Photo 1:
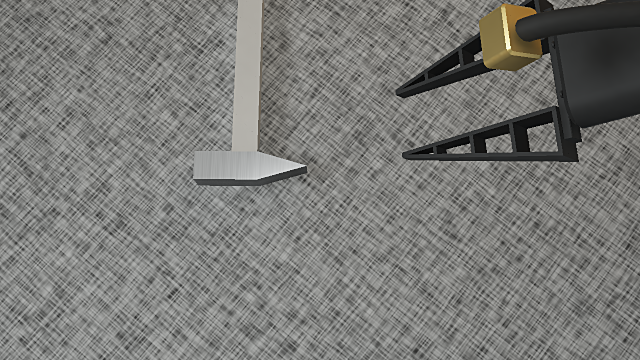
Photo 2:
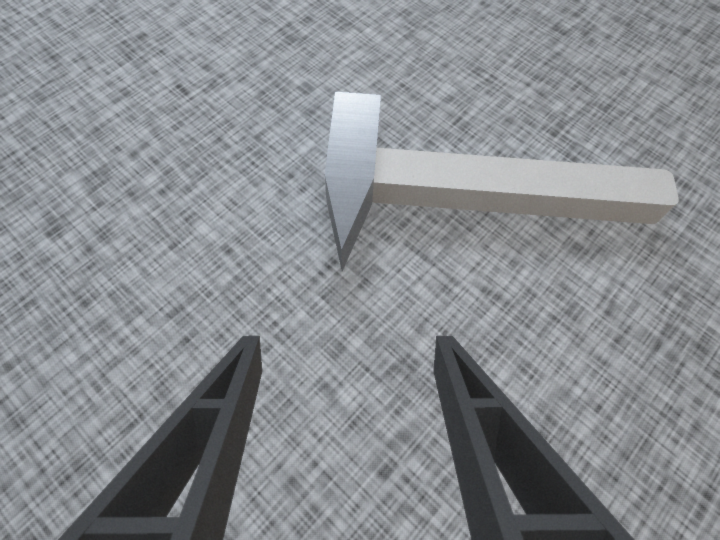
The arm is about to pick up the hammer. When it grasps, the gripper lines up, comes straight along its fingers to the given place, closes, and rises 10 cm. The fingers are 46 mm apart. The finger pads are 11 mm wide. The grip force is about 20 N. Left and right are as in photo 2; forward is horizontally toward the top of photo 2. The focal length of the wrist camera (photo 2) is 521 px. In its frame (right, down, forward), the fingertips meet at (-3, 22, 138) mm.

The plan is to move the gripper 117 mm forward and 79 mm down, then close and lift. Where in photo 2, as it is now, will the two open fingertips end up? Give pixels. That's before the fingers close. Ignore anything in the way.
(304, 173) and (396, 174)

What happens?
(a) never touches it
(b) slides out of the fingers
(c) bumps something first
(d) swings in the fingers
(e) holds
a
